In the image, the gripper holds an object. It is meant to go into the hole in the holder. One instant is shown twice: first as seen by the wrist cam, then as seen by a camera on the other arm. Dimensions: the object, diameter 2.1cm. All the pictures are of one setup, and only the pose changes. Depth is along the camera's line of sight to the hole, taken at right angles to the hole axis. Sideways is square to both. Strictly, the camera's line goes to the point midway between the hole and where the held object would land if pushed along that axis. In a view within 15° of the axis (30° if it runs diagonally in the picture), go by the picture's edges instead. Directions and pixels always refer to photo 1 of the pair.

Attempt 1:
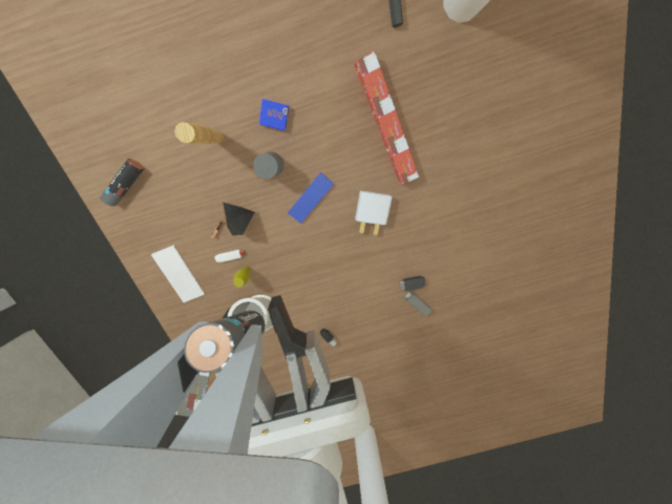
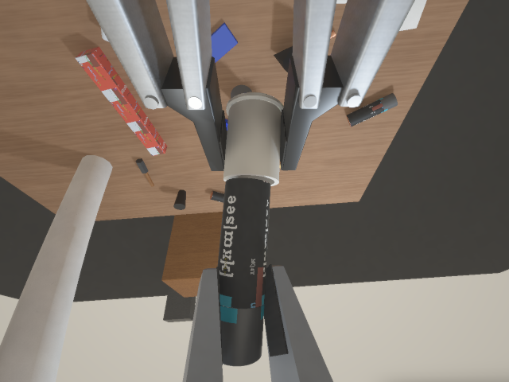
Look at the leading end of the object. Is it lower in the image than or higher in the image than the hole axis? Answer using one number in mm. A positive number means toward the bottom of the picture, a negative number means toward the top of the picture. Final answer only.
5.5

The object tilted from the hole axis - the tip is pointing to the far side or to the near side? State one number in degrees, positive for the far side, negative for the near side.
1

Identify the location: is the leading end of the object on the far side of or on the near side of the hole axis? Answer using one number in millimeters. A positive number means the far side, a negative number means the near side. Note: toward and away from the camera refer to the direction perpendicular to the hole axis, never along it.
-0.3
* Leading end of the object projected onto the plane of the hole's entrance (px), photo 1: [250, 325]
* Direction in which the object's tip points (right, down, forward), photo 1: [-0.05, 0.13, 0.99]

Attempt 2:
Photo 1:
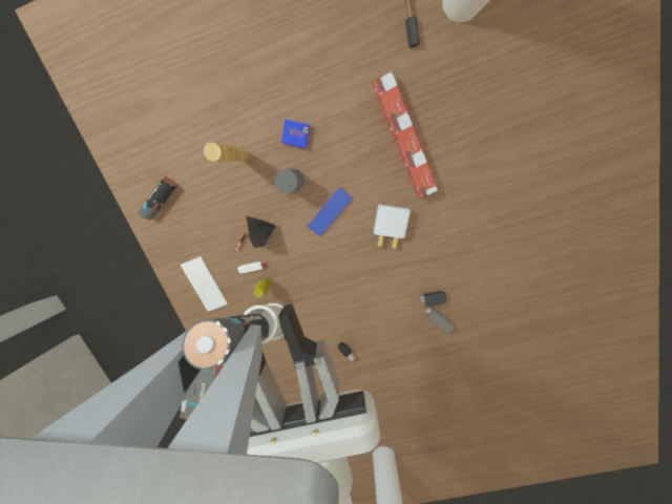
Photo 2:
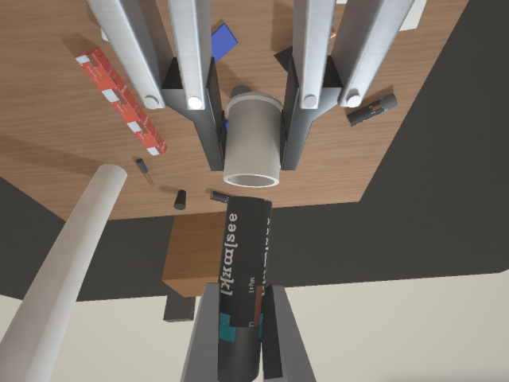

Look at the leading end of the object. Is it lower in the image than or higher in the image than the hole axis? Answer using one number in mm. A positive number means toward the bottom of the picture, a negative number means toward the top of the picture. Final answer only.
2.3

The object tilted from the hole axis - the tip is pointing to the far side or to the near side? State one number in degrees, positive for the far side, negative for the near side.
2
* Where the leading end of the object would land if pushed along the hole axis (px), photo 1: [258, 327]
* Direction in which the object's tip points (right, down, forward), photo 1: [0.01, 0.18, 0.98]

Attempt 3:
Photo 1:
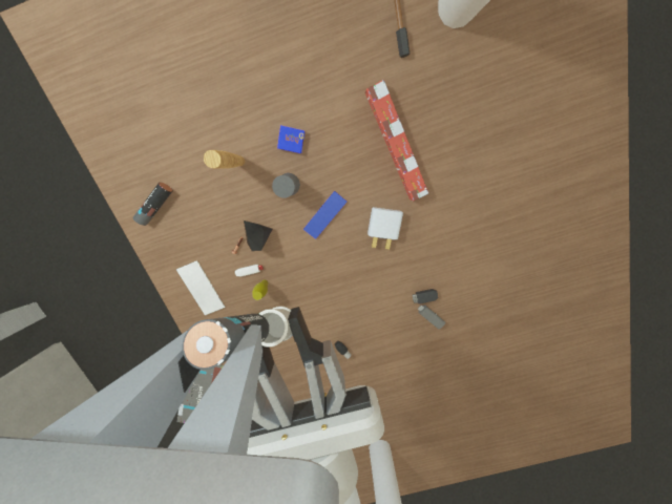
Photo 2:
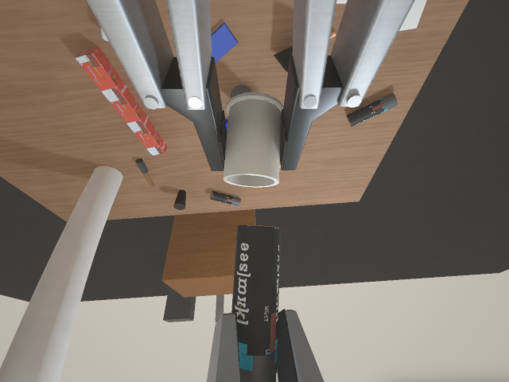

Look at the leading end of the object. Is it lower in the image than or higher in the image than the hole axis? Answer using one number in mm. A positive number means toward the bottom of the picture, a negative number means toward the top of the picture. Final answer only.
-2.8

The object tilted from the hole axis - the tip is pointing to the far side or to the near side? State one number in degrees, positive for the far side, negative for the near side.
0

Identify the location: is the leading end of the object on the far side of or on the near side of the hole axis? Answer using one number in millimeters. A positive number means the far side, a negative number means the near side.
4.8
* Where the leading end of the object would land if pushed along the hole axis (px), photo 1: [262, 326]
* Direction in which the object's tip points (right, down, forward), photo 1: [0.01, 0.18, 0.98]

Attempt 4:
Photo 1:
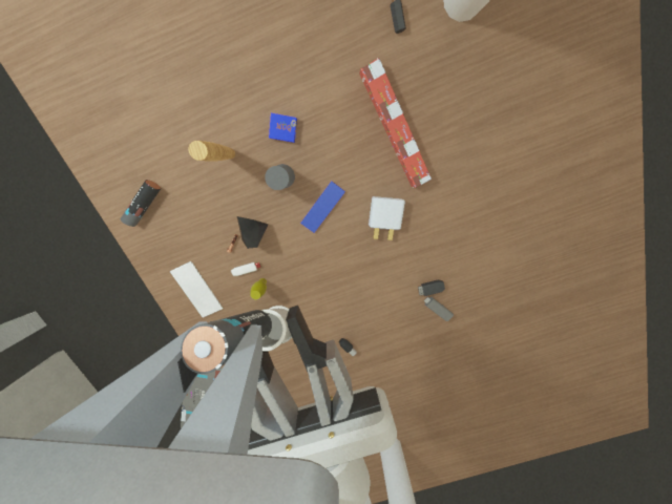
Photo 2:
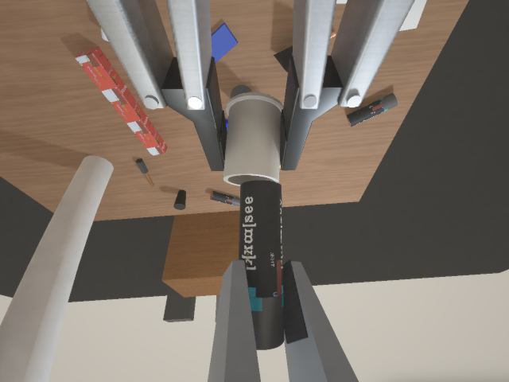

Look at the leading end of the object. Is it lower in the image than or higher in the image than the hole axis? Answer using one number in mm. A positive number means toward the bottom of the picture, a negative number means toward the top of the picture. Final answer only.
-5.1

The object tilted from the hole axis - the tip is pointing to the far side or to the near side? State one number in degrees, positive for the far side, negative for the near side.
-2

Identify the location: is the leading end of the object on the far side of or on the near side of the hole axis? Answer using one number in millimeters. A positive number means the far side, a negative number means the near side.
4.7
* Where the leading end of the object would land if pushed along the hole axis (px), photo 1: [257, 325]
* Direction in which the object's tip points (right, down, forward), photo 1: [0.05, 0.12, 0.99]

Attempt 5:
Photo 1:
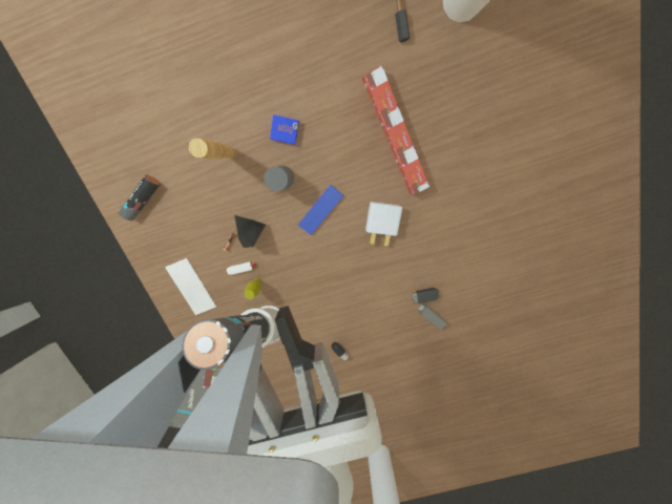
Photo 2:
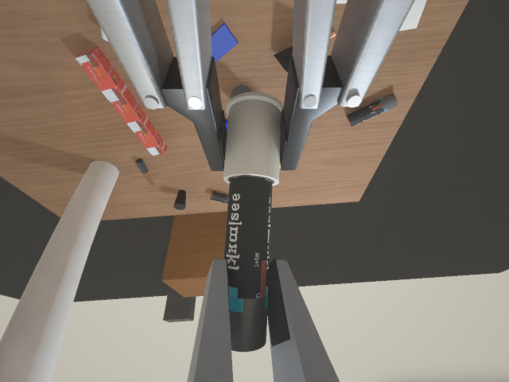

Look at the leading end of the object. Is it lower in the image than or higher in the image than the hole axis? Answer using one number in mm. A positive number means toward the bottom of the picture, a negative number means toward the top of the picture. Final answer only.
0.0

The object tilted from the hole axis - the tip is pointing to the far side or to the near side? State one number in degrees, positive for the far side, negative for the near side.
0

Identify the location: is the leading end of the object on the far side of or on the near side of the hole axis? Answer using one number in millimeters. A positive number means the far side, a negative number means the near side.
0.0
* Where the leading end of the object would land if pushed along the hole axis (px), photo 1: [254, 328]
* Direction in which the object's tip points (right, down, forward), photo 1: [0.01, 0.18, 0.98]

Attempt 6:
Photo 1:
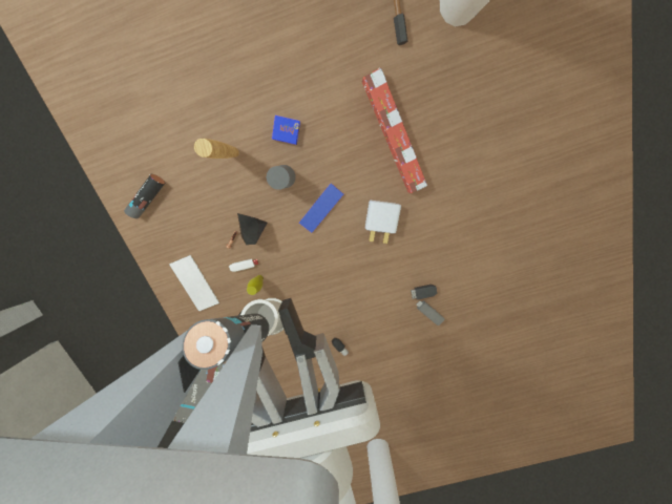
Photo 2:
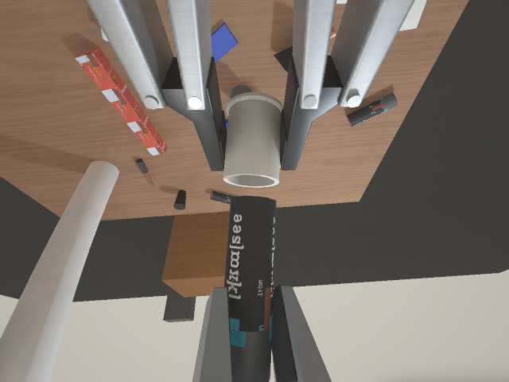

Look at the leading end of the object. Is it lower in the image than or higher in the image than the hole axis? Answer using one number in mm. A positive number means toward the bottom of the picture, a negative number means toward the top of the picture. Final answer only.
5.8

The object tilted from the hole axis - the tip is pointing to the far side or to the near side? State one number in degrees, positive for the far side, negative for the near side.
0

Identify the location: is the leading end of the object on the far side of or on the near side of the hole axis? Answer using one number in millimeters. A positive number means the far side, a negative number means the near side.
1.7
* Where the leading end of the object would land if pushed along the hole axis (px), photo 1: [258, 327]
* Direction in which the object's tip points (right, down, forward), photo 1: [0.01, 0.18, 0.98]
